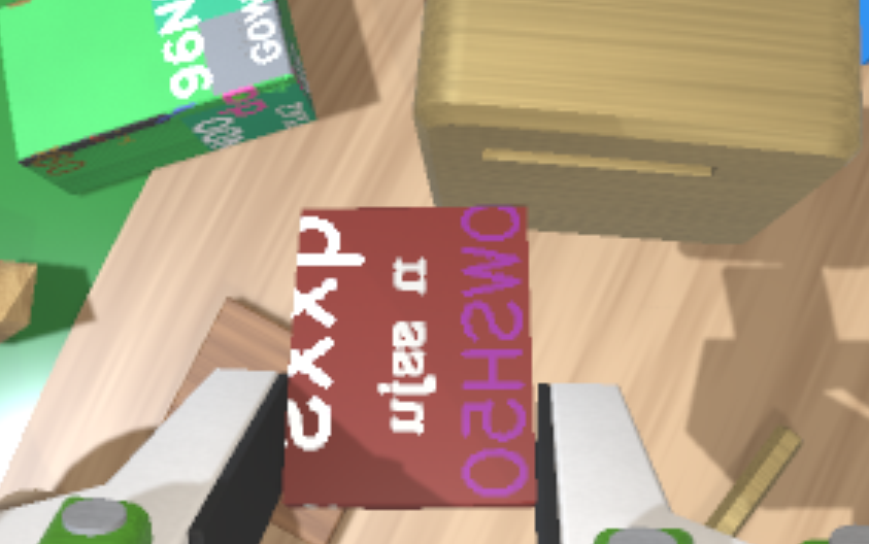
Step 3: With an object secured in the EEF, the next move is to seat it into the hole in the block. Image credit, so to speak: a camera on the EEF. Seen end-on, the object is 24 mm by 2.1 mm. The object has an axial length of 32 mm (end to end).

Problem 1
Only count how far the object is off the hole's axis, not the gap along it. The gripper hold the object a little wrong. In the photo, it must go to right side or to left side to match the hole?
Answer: Right side
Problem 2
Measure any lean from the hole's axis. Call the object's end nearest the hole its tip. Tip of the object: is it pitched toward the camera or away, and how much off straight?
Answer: Away, 18°
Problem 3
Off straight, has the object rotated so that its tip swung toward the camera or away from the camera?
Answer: Away from the camera
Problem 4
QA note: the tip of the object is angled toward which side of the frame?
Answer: Left
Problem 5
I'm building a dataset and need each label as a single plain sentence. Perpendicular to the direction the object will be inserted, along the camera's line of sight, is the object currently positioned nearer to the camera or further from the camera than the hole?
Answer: It is positioned nearer to the camera.
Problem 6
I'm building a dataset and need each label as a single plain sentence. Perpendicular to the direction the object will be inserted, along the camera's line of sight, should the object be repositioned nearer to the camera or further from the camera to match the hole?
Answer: It should be repositioned further from the camera.
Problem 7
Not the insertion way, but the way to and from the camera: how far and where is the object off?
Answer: 4.6 mm too close to the camera
